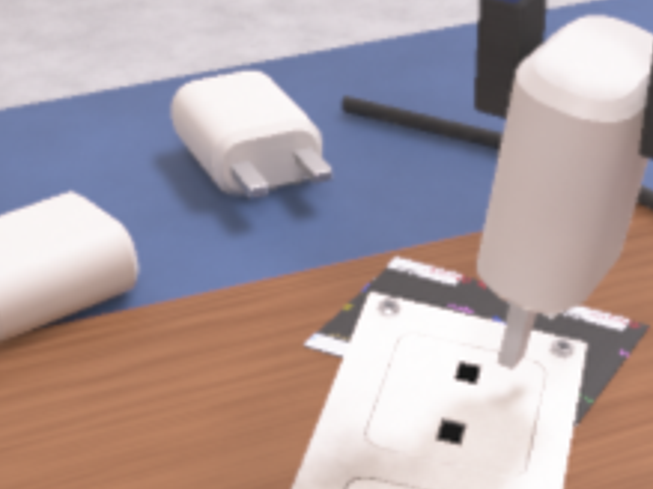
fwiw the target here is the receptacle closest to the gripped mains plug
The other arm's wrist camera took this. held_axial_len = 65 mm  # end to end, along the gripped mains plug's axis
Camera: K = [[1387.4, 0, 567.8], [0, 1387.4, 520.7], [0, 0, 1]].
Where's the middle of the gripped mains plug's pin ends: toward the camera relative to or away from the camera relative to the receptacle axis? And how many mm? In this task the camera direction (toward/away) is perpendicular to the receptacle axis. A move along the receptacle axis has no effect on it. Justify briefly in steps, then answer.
Leading end at [531, 335], receptacle at [459, 401]
Gap along the axis ≈ 17.0 mm
Pushed straight in, it lands at [517, 396]
Its miss has a component of 16.7 px away from the camera
Scale that way ≈ 2.72 px/mm
Offset = 16.7 / 2.72 = 6.1 mm
=> away, 6.1 mm
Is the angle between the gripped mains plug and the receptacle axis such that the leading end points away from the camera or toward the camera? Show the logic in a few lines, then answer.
If it were straight, the gripped mains plug would be seen about 56° from end-on
It's seen about 53° from end-on
Its rear end leans 56 - 53 = 3° toward the camera, so its leading end points away from the camera
=> away
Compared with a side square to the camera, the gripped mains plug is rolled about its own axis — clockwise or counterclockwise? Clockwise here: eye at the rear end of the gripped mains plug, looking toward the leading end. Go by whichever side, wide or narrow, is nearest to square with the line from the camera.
clockwise
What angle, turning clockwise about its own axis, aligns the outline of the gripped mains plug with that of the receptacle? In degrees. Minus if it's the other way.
-16
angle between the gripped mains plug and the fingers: 8 deg
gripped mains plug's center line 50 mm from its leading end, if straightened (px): [579, 123]
